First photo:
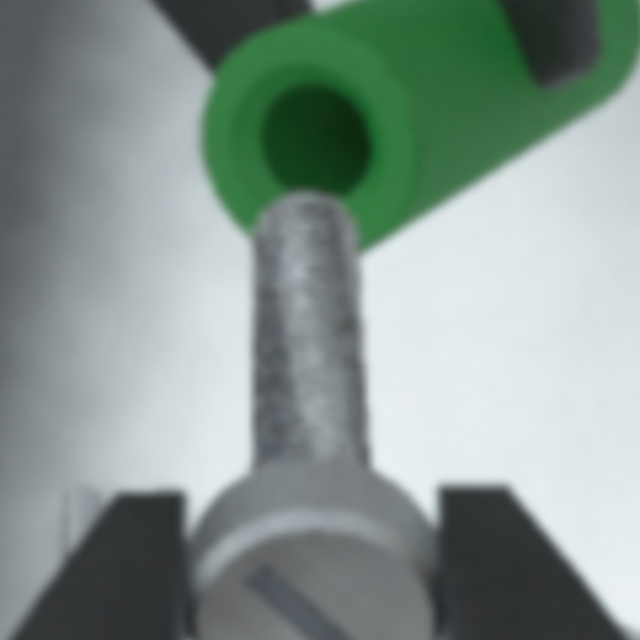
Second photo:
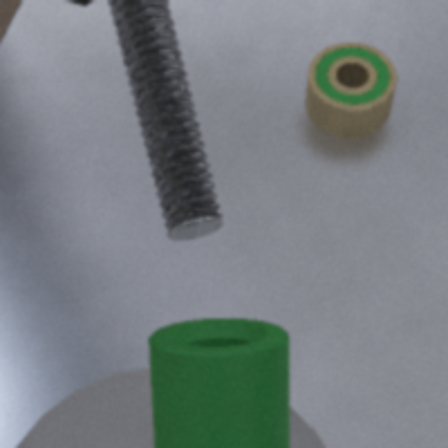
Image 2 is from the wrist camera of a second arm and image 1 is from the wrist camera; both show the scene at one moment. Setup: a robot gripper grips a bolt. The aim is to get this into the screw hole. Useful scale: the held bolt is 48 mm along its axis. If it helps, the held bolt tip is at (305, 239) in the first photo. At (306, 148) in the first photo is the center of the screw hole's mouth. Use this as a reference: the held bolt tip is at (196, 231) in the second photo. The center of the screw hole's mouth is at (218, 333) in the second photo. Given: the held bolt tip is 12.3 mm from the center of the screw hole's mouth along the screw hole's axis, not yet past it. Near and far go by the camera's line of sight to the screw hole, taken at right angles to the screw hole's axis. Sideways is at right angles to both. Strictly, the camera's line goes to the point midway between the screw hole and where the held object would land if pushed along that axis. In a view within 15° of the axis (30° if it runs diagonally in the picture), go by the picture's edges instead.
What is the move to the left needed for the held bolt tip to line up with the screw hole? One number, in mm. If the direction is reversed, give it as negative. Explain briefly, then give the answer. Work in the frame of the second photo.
Tip at (196, 231), screw hole at (218, 333)
Gap along the axis ≈ 12.3 mm
Pushed straight in, it lands at (199, 323)
Its miss has a component of 18.7 px to the left
Scale that way ≈ 7.44 px/mm
Offset = 18.7 / 7.44 = 2.5 mm
=> -2.5
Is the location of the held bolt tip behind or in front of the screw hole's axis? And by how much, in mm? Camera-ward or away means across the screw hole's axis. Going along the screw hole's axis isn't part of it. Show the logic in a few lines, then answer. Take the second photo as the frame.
The second photo: tip at (196, 231), screw hole at (218, 333)
The first photo: tip at (305, 239), screw hole at (306, 148)
Let g be the gap along the axis, d the offset away from the second photo's camera, and s the offset to the right in the second photo
s ≈ -2.5 mm
In the second photo it looks 13.4 mm out along the axis: 0.97 g + 0.25 d = 13.4
In the first photo it looks 5.8 mm across the axis (down is positive): 1.0 d + 0.06 s = 5.8
Solving: g = 12.3 mm, d = 6.0 mm
=> Behind, 6.0 mm
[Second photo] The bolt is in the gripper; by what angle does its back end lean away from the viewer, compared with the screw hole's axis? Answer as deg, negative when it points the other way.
25
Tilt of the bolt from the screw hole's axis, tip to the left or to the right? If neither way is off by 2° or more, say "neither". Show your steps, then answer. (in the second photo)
Tip at (196, 231)
20 mm back along its center line: (159, 84)
If it were straight, that would be at (190, 67)
The difference has a component of 33.6 px to the left
At about 7.78 px/mm, that's 33.6 / 7.78 = 4.3 mm
Its back end leans asin(4.3 / 20) = 12° that way, so its tip points to the right
=> Right
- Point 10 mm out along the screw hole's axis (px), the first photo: (252, 176)
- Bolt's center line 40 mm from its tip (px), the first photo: (313, 549)
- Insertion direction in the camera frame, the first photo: [0.40, -0.33, 0.86]
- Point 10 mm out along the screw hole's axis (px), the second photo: (216, 257)
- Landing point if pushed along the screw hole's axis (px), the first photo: (370, 201)
